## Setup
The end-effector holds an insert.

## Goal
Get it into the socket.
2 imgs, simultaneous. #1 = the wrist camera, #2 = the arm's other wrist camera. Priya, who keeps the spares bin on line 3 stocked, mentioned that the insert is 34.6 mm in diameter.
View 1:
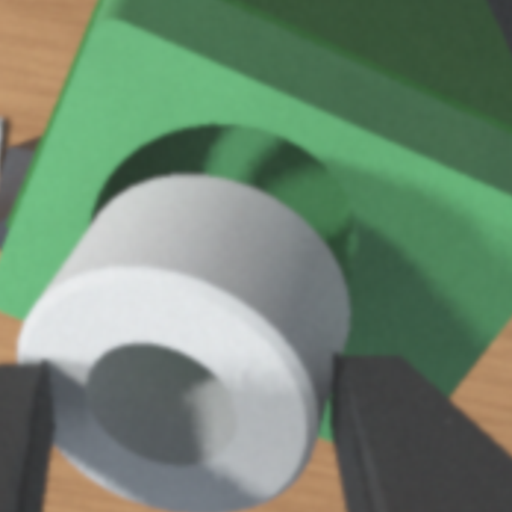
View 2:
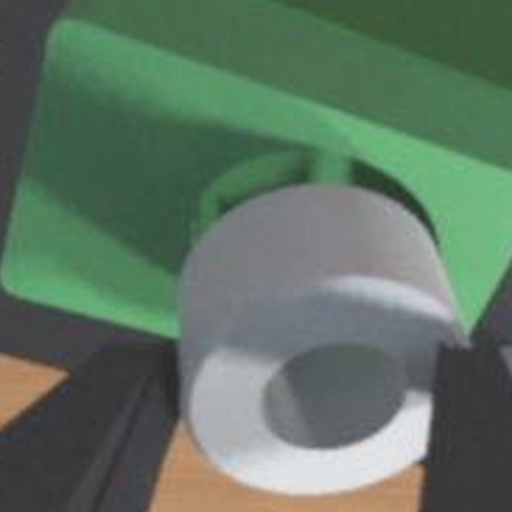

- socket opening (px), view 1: (222, 246)
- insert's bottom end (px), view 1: (211, 298)
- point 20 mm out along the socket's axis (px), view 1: (213, 338)
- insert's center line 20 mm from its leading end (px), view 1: (161, 402)
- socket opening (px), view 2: (315, 255)
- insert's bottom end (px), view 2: (314, 293)
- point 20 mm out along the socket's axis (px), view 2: (301, 352)
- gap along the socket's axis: 10 mm
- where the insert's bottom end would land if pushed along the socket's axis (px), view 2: (321, 247)
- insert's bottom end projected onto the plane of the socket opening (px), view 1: (215, 255)

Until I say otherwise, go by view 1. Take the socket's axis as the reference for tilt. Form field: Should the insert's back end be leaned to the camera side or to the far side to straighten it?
The back end should be leaned 2.2° to the camera side.

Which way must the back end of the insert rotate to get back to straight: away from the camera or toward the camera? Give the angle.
Toward the camera, 2.2°

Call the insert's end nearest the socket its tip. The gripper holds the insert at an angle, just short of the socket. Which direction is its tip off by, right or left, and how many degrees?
Right, 12.3 degrees

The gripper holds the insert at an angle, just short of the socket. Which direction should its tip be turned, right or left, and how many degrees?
Left, 12.3 degrees

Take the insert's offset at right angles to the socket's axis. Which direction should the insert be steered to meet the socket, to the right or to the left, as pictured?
It should be steered to the right.

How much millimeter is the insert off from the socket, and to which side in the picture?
1 mm to the left

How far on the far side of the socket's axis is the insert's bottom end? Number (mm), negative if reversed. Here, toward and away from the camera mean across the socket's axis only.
1

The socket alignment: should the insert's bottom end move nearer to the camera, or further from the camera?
nearer

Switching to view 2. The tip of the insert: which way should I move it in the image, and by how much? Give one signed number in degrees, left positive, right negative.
-11.8°

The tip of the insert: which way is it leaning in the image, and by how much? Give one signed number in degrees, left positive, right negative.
11.8°
